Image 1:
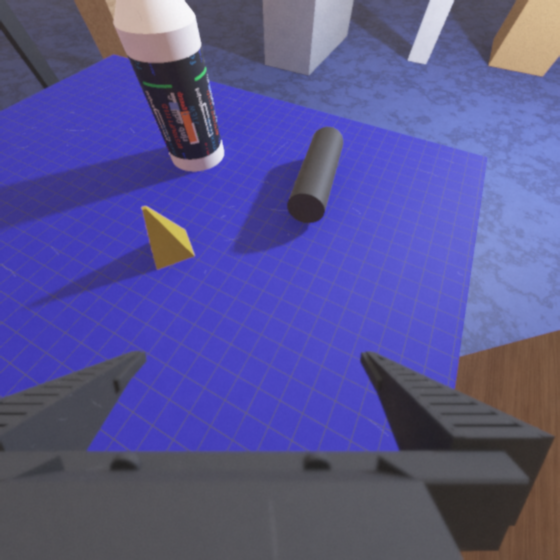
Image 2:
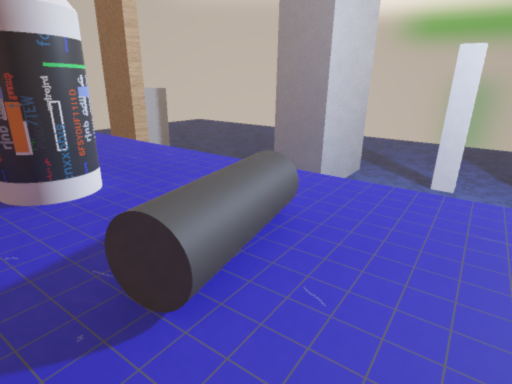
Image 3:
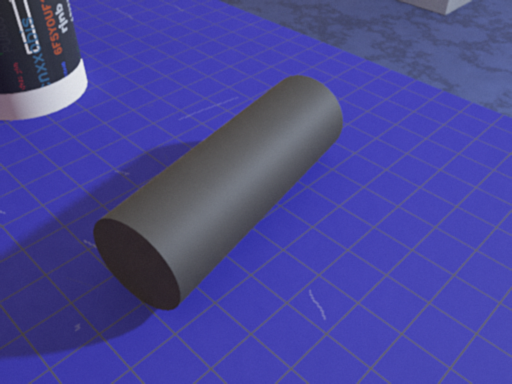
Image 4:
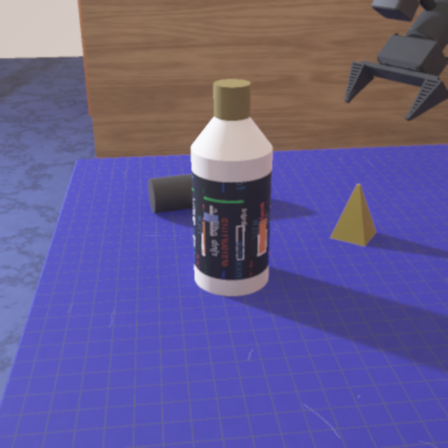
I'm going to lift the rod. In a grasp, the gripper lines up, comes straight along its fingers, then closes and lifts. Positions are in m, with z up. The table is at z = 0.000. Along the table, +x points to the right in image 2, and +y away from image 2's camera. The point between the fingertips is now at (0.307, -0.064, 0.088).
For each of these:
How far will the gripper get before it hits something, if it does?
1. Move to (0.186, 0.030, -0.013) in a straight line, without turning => About 0.158 m
